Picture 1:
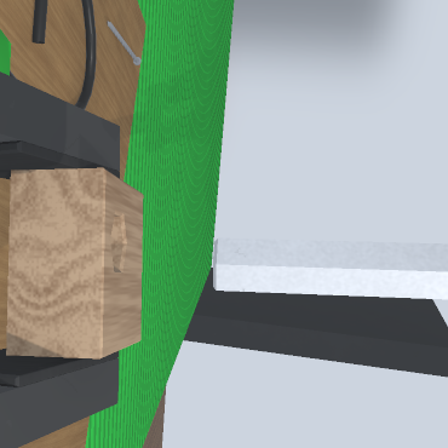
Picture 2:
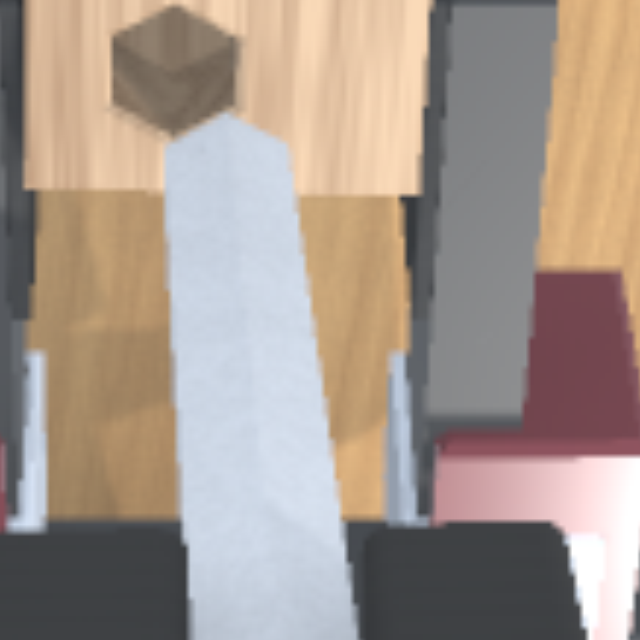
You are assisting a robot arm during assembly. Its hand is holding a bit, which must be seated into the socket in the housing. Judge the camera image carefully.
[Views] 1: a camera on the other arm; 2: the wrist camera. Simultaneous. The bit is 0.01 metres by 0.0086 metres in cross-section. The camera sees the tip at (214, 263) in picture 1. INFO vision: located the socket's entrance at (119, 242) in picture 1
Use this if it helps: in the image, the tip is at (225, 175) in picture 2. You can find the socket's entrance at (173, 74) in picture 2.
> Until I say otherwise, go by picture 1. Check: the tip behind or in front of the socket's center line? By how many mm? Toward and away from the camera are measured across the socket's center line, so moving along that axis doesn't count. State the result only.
in front, 0.2 mm
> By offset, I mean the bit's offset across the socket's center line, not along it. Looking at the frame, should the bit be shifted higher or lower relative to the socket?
Higher
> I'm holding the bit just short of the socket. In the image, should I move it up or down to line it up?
up
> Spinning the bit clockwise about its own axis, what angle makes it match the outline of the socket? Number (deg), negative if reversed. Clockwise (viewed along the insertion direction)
2
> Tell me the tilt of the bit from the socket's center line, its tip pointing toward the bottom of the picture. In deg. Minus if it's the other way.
-1
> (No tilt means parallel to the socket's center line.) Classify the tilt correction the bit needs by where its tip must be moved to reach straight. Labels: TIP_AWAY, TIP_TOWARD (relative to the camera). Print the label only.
TIP_AWAY
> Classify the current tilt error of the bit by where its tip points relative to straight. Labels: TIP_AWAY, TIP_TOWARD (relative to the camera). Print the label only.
TIP_TOWARD
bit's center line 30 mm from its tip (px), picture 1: (402, 270)
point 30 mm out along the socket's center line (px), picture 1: (296, 242)
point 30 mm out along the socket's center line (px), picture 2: (175, 265)
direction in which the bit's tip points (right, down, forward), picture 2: [-0.03, -0.27, 0.96]
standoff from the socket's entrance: 16.5 mm
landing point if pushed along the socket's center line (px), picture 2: (221, 75)
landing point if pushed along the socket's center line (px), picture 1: (118, 262)
